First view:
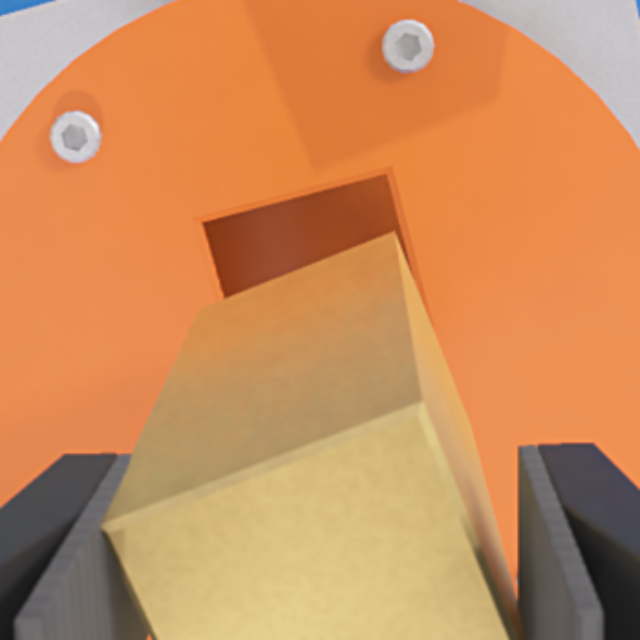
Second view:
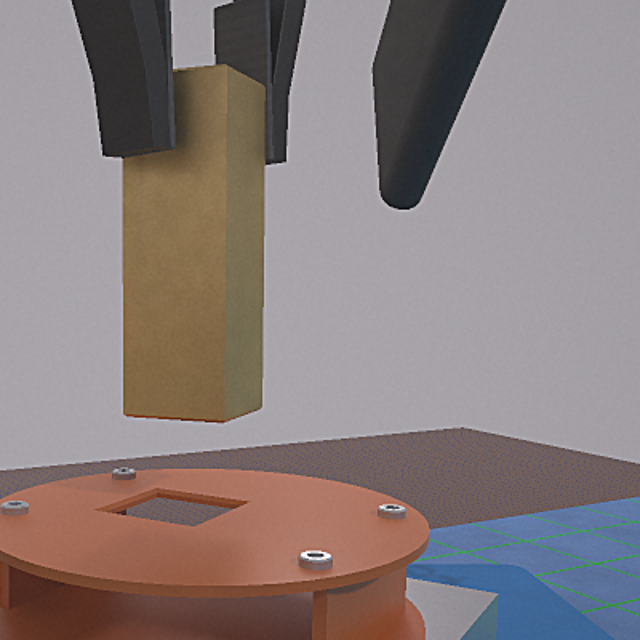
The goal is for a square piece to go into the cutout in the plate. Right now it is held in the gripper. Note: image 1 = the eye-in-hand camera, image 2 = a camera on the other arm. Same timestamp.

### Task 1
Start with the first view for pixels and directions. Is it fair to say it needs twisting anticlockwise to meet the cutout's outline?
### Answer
No
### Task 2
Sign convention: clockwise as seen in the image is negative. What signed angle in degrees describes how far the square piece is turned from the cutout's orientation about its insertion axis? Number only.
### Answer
7
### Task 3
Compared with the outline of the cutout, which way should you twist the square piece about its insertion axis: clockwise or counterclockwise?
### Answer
Twist it clockwise.
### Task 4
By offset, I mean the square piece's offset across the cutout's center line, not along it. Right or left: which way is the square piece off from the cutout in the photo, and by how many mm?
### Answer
Right, 3 mm
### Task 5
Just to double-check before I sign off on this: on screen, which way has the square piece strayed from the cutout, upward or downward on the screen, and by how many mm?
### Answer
Downward, 4 mm
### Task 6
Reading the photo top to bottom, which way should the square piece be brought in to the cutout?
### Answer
Toward the top
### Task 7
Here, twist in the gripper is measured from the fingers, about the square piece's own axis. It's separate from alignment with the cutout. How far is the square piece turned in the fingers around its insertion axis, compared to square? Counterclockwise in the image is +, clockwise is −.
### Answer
20°
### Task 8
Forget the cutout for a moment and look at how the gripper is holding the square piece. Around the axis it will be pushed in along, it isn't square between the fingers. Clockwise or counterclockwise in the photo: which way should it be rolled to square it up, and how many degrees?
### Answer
clockwise, 20 degrees
